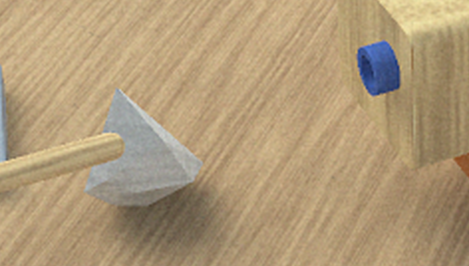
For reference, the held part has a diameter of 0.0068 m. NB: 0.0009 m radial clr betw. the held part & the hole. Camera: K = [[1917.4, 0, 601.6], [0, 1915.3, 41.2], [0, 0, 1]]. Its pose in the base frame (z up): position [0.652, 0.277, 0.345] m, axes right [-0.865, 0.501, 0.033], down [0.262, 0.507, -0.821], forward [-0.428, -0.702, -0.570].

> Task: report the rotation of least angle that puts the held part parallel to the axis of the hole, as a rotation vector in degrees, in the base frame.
[0, 0, 0]
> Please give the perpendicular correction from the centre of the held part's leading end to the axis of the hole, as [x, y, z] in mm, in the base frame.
[0.0, 0.0, 0.0]
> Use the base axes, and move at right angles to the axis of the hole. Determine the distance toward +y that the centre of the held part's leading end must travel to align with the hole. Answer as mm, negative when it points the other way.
0.0
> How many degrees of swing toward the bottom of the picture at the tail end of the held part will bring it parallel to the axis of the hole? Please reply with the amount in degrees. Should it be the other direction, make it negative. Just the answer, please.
1
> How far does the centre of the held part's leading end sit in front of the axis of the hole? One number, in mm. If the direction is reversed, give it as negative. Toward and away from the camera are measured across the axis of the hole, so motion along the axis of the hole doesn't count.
0.0
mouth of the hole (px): [367, 71]
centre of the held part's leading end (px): [124, 142]
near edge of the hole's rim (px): [372, 70]
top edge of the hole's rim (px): [362, 55]
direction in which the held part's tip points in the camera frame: [0.87, -0.25, 0.42]
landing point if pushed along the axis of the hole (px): [367, 71]
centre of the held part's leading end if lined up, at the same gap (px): [124, 143]
